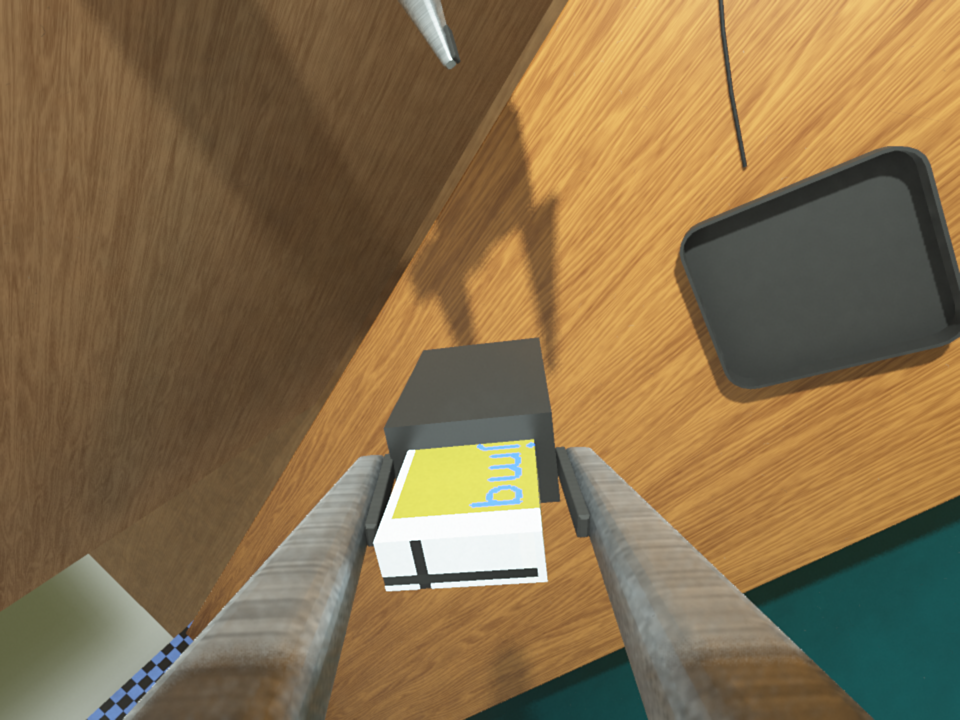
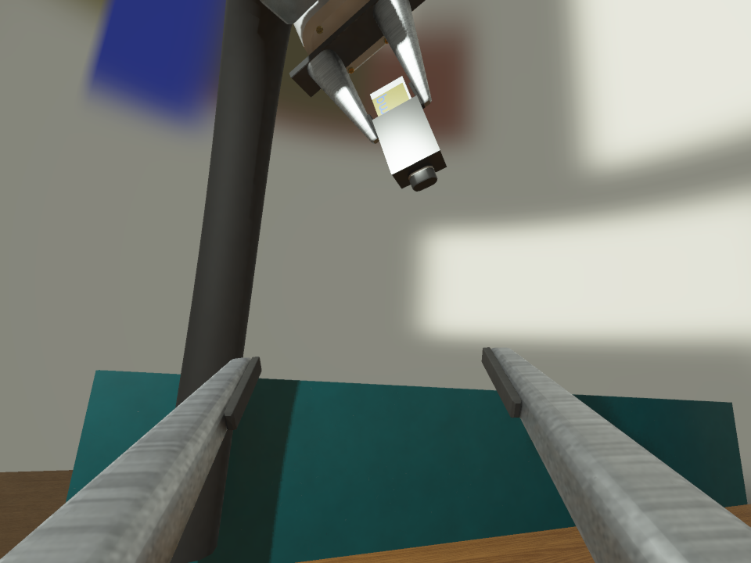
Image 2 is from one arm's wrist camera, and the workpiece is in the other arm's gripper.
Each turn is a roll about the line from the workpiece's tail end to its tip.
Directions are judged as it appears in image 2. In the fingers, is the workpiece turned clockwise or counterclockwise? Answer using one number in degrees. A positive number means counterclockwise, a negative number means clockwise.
-6

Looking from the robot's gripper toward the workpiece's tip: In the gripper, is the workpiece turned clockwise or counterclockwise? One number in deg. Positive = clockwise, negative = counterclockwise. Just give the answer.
-6
